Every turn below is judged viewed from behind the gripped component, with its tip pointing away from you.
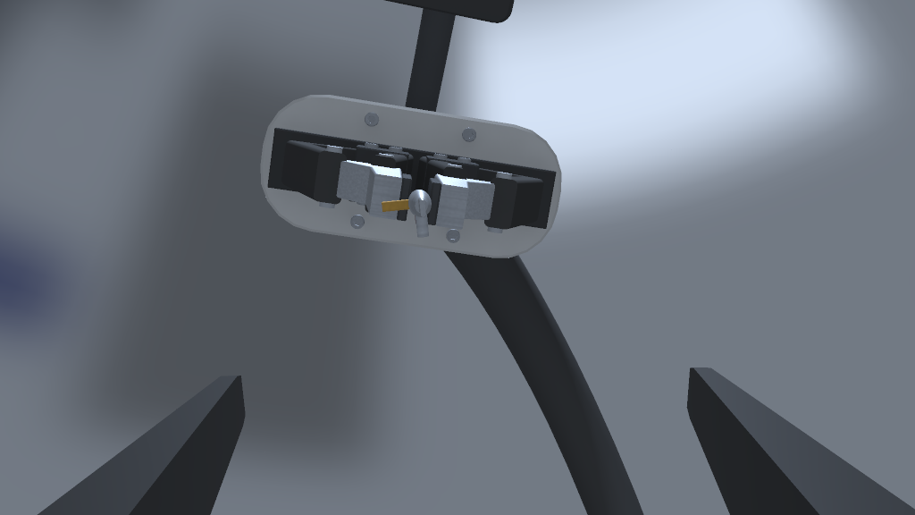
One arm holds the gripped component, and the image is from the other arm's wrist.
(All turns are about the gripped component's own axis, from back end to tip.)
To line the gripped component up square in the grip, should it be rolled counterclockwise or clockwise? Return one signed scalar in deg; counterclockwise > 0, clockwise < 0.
+14

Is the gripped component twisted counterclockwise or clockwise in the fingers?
Clockwise
